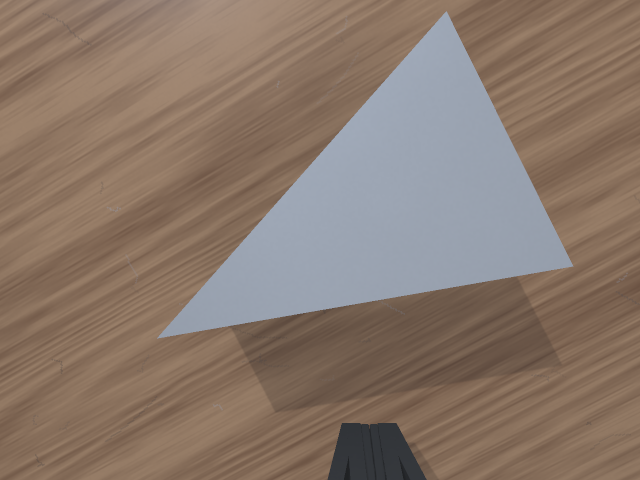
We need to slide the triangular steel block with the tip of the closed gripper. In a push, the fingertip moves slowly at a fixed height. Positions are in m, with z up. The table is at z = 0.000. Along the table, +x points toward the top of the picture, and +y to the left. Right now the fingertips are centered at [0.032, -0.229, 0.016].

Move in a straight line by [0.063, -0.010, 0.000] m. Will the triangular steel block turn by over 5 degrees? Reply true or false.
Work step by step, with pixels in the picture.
The push goes from [368, 437] to [417, 182].
In the picture, it goes mostly up.
The center of mass is at [376, 205].
The push's line passes right of the center of mass.
Pushing up, right of the center of mass, turns it counterclockwise.
Answer: true

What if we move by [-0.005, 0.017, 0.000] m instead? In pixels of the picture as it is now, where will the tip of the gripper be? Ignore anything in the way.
[300, 454]

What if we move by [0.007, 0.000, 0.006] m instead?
[371, 423]

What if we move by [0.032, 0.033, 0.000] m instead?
[235, 314]

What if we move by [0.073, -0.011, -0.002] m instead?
[420, 139]
